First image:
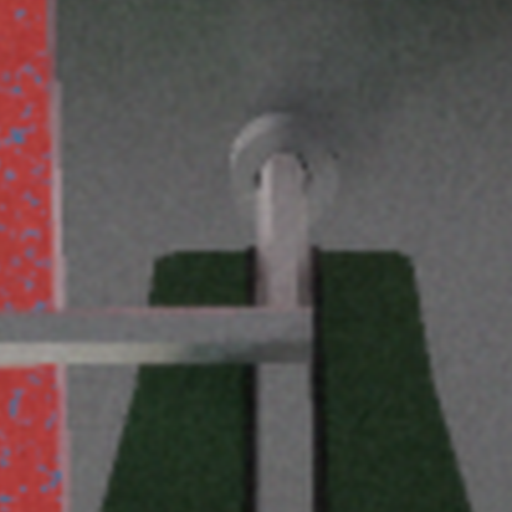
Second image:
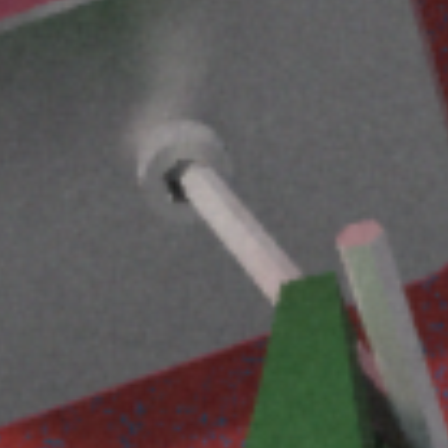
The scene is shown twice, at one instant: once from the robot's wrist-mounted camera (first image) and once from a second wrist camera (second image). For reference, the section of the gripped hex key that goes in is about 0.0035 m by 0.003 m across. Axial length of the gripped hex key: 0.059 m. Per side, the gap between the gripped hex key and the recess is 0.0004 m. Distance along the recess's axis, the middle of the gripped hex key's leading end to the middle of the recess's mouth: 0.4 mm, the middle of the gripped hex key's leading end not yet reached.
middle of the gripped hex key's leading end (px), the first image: (282, 171)
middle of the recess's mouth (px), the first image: (283, 179)
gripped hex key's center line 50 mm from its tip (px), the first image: (283, 308)
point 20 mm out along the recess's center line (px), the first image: (281, 269)
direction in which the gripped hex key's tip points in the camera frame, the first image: [0.01, -0.21, 0.98]
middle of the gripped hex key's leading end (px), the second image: (197, 179)
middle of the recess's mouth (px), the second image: (188, 181)
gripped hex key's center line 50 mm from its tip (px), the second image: (397, 421)
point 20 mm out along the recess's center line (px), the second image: (222, 278)
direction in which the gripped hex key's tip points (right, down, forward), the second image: [-0.34, -0.43, 0.84]
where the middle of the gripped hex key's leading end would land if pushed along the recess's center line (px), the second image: (196, 178)
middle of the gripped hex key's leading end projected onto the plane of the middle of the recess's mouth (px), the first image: (282, 170)

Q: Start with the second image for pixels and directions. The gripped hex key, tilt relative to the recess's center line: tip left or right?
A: left

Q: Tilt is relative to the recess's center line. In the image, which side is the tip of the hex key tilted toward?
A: Left
